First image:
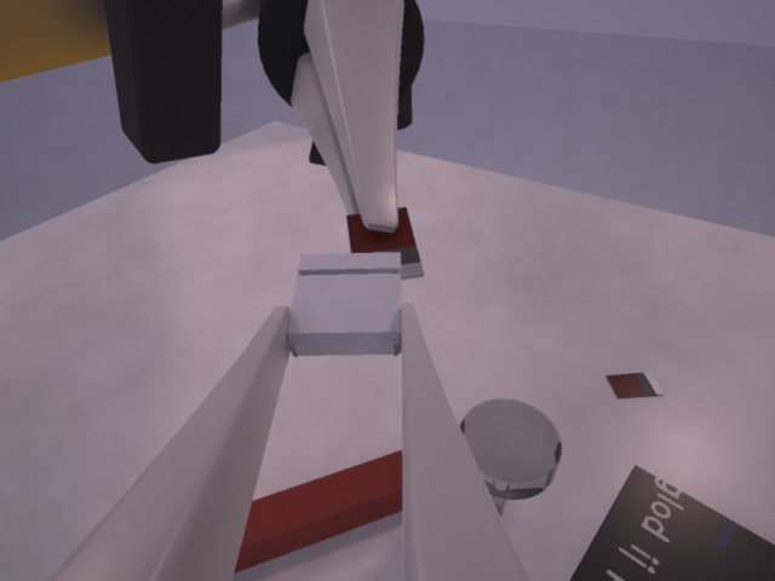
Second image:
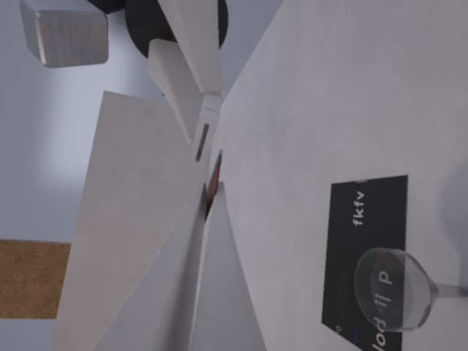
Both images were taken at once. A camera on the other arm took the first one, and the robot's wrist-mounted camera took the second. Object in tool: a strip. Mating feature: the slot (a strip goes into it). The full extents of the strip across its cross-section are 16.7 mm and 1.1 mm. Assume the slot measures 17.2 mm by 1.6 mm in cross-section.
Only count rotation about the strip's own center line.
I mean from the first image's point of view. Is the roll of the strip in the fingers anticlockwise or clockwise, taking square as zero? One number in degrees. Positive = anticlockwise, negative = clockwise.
22
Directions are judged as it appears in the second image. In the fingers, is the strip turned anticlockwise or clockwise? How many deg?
Clockwise, 22°
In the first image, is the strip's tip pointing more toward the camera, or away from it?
Toward
